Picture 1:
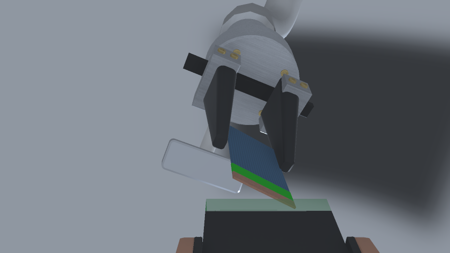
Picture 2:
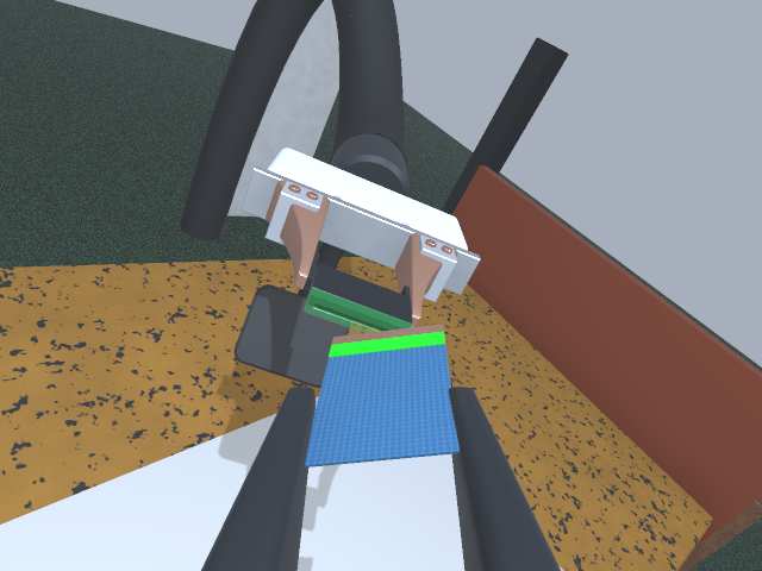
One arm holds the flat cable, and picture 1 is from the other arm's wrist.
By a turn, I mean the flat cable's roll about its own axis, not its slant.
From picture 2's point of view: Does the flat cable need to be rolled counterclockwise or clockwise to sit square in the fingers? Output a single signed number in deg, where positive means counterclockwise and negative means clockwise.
-9
